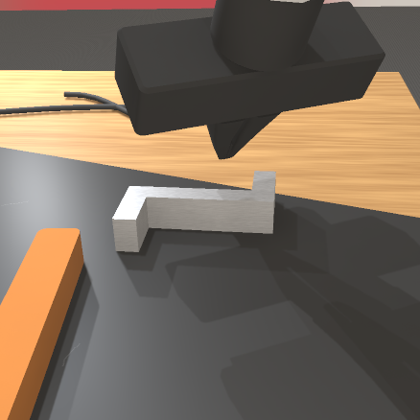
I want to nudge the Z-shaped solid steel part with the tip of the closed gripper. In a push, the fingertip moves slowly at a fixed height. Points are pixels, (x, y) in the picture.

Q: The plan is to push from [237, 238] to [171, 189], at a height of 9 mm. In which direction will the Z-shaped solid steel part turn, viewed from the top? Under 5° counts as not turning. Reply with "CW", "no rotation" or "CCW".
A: CCW
